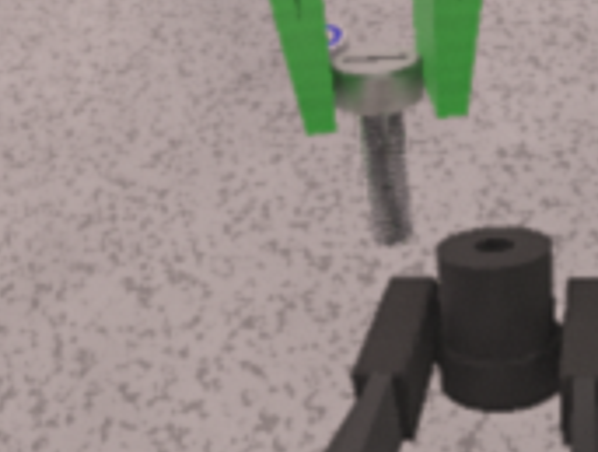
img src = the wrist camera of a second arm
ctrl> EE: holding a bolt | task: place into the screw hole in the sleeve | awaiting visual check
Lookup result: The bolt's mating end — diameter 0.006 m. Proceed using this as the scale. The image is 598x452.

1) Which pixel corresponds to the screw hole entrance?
(493, 245)

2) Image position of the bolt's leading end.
(392, 236)

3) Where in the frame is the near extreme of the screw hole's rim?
(495, 252)

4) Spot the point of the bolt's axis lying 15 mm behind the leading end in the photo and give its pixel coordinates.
(382, 134)

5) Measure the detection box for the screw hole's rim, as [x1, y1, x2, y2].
[473, 238, 514, 252]

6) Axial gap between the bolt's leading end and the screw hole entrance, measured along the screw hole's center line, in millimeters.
8.1 mm

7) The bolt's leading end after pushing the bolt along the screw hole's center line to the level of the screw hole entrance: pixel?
(399, 292)

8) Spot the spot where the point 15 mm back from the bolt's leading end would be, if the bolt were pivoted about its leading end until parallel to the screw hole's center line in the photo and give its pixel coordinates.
(382, 126)

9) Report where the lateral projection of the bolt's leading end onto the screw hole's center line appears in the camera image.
(490, 194)

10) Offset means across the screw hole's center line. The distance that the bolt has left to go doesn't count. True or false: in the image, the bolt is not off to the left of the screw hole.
False

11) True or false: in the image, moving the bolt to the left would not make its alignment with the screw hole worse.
False

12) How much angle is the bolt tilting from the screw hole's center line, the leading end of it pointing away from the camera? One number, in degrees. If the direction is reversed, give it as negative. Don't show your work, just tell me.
12

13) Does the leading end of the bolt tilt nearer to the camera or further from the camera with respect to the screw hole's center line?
Further

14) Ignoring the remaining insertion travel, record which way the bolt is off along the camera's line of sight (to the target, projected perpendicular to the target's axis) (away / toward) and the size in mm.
Toward, 15.3 mm

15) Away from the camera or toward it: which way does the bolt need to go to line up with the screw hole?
away
